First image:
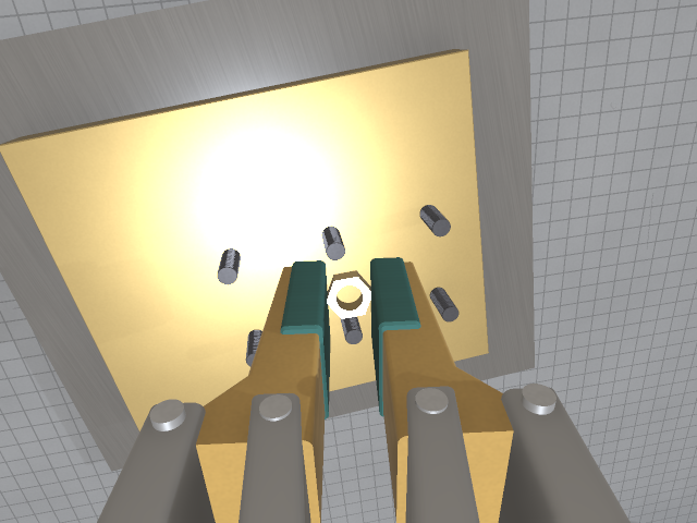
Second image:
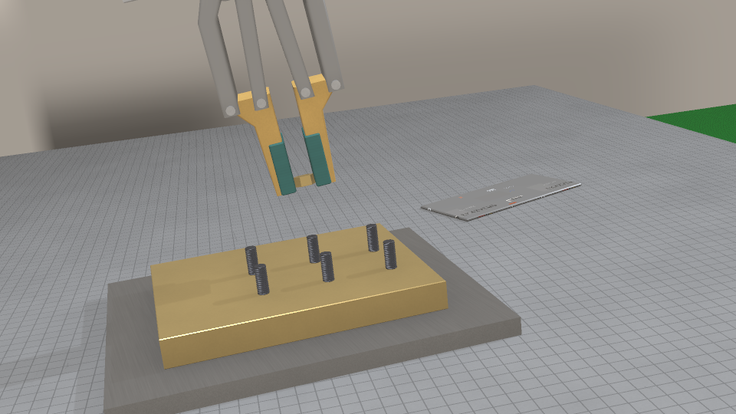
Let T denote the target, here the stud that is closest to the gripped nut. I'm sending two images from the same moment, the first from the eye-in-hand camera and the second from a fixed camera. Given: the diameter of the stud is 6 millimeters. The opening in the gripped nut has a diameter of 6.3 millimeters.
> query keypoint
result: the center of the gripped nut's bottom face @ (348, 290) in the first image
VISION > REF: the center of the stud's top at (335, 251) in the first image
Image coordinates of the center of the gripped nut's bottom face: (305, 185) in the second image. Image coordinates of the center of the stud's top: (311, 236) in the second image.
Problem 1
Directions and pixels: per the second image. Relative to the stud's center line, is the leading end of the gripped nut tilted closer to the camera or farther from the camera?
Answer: Closer
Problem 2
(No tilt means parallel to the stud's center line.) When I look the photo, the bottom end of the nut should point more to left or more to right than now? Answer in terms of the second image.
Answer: left
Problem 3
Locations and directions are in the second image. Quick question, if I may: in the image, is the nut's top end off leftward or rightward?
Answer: It is off 5° leftward.
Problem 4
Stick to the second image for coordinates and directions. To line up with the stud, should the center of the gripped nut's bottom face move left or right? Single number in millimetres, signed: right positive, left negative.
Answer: 0.0
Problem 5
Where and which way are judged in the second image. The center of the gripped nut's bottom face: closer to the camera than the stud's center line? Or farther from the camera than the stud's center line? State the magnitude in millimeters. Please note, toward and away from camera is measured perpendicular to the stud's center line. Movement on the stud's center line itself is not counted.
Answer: 1.4 mm farther
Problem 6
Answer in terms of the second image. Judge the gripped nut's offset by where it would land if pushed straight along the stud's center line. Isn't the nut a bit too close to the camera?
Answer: No
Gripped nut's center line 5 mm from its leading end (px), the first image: (349, 297)
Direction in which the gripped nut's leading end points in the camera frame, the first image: [-0.06, -0.28, 0.96]
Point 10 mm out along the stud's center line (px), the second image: (309, 217)
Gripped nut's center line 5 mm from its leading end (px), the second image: (303, 175)
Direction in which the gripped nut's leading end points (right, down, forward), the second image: [0.20, 0.97, 0.13]
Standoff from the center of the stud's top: 27.2 mm
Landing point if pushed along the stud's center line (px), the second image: (311, 235)
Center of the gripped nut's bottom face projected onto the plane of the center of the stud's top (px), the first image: (335, 247)
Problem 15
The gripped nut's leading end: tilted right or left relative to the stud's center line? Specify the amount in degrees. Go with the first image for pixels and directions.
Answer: 3 degrees right
